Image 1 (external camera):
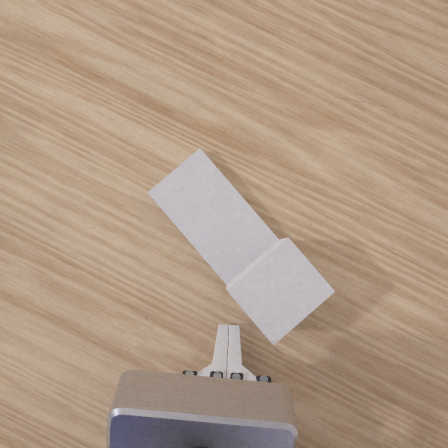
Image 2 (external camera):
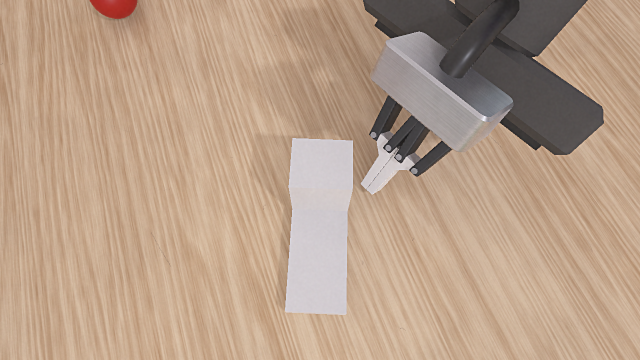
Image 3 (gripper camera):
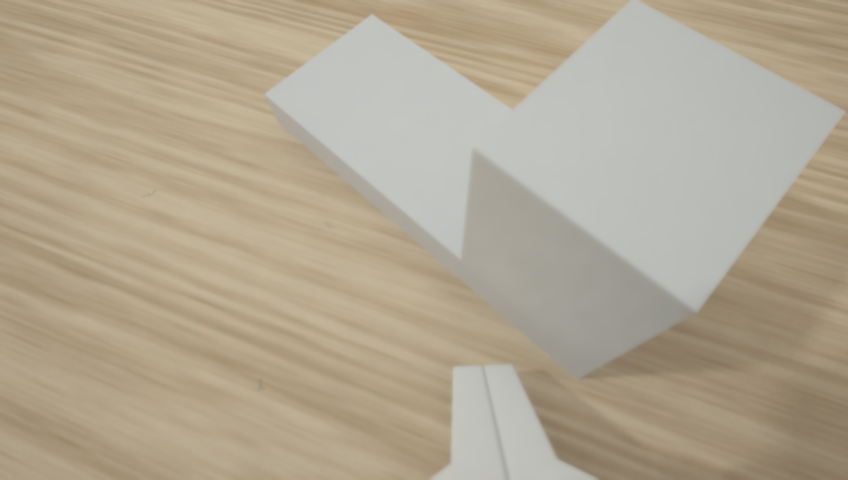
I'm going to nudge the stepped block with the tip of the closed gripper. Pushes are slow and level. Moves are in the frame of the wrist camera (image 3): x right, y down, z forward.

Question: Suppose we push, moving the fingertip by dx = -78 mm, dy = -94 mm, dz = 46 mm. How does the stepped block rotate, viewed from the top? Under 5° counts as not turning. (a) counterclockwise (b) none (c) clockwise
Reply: b

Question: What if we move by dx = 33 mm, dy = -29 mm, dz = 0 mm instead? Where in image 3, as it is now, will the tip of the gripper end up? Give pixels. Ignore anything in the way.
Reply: (634, 269)
